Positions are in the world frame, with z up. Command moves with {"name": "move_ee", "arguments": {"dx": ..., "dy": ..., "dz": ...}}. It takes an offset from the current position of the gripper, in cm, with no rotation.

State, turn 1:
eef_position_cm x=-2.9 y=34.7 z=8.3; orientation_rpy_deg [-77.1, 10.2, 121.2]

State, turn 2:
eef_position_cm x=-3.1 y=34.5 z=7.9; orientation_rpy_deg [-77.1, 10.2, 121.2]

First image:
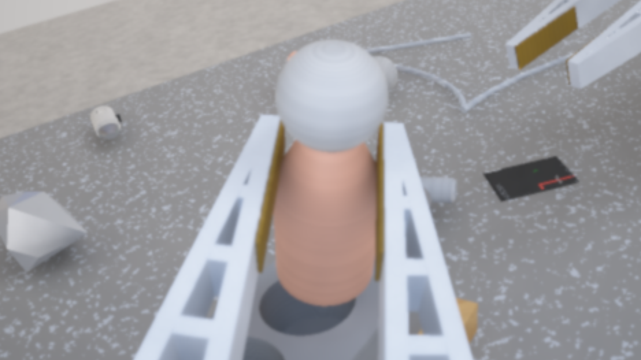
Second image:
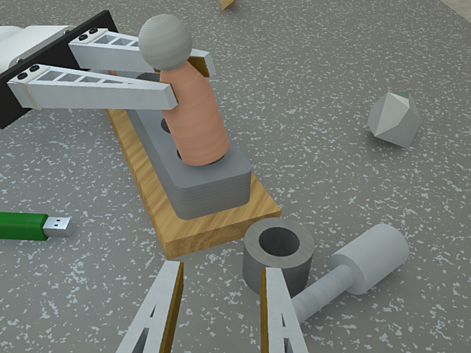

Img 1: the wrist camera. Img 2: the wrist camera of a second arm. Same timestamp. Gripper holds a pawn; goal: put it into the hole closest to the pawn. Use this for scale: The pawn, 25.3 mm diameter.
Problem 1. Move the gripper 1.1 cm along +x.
{"name": "move_ee", "arguments": {"dx": 1.1, "dy": 0.0, "dz": 0.0}}
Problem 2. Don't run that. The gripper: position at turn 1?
x=-2.9 y=34.7 z=8.3
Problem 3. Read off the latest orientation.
[-77.1, 10.2, 121.2]
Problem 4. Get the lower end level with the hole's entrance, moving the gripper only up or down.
{"name": "move_ee", "arguments": {"dx": 0.0, "dy": 0.0, "dz": -0.6}}
